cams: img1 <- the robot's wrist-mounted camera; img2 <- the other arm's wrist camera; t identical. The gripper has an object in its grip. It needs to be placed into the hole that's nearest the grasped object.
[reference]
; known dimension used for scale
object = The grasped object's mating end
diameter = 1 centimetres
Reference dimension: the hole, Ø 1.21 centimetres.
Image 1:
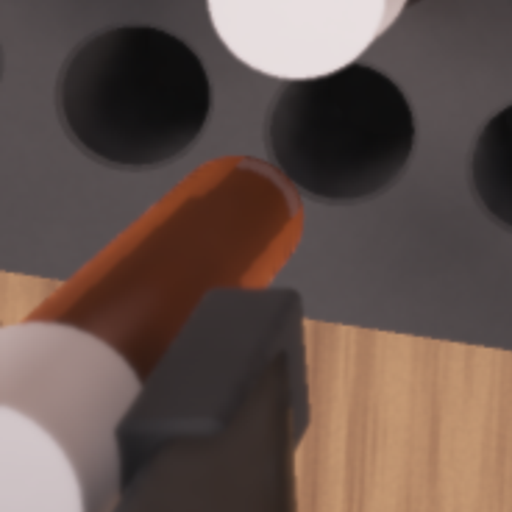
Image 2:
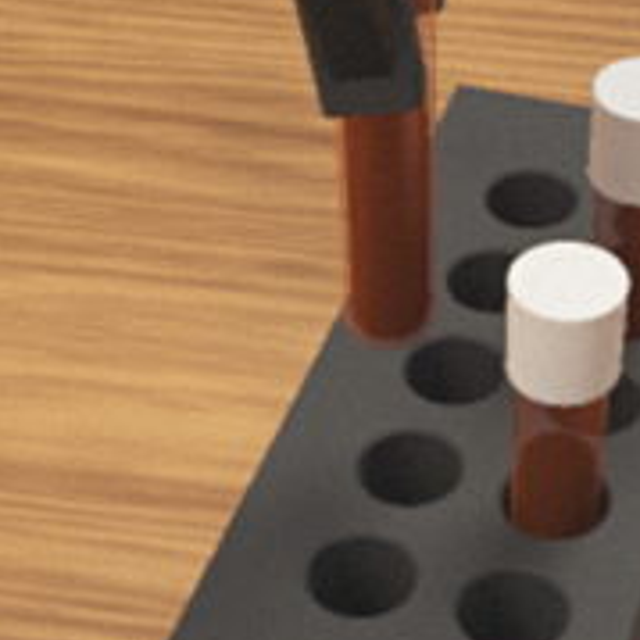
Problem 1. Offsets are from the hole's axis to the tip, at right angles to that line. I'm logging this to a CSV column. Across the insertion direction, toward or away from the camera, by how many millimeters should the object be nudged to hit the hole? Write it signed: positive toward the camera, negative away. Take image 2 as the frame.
4.4
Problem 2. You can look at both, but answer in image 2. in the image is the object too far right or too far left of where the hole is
too far left
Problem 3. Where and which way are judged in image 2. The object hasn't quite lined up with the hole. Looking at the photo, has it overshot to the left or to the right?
It has overshot to the left.
